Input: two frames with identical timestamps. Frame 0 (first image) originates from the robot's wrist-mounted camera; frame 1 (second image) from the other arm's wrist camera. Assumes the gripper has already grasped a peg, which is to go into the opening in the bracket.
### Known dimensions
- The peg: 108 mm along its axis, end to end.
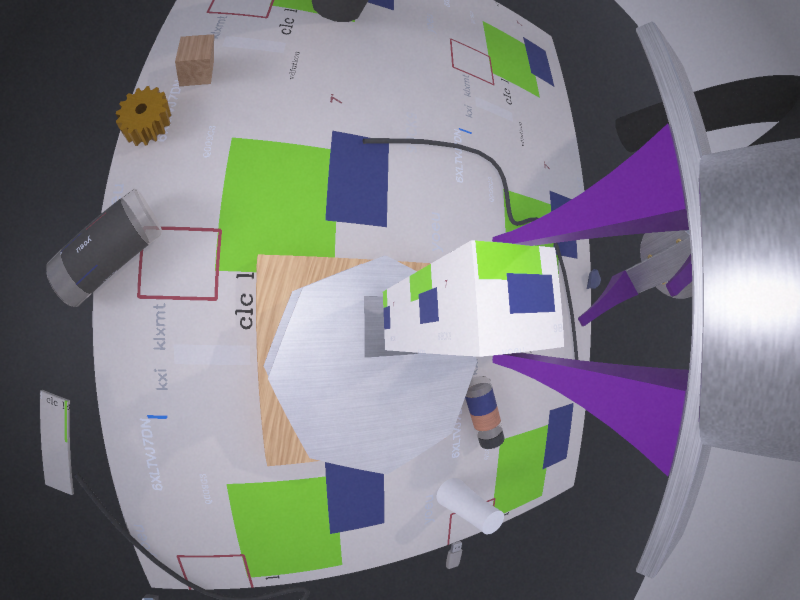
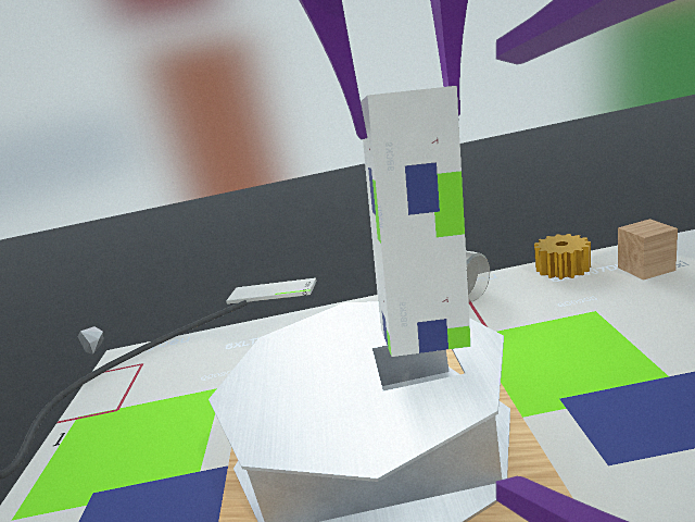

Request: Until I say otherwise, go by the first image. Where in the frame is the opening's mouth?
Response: [392, 326]
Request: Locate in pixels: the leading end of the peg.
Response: [411, 319]
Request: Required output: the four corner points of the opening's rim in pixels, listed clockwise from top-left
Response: [364, 296], [418, 296], [418, 353], [364, 357]
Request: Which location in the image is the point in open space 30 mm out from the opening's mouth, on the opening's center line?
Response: [414, 328]
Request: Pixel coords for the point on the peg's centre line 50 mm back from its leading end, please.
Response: [446, 312]
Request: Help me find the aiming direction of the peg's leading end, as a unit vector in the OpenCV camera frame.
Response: [-0.30, 0.12, 0.95]
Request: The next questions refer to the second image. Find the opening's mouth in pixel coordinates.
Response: [415, 360]
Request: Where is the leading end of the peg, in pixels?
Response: [422, 337]
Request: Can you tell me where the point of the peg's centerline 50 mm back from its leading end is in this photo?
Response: [414, 231]
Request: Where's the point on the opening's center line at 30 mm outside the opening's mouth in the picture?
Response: [406, 305]
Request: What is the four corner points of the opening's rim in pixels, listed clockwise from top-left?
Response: [372, 348], [444, 332], [465, 373], [383, 391]
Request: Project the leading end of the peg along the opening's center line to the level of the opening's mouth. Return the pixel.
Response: [427, 364]
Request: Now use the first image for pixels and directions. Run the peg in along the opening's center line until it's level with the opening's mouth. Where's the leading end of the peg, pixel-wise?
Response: [400, 319]
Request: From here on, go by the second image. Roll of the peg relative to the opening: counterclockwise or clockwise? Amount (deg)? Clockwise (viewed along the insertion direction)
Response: 0°
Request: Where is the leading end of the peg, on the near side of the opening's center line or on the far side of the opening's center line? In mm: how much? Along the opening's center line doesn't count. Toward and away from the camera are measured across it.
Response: Near side, 5.4 mm
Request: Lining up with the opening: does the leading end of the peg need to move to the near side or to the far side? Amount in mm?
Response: Far side, 5.4 mm
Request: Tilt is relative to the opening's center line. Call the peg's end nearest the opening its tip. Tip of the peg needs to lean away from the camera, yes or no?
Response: Yes
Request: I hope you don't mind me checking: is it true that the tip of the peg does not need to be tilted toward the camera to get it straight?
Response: Yes
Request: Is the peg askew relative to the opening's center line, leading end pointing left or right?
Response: Left
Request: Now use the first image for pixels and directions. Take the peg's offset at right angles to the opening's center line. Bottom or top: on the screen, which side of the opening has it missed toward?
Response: top
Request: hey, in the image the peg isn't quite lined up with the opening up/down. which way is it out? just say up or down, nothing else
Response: up
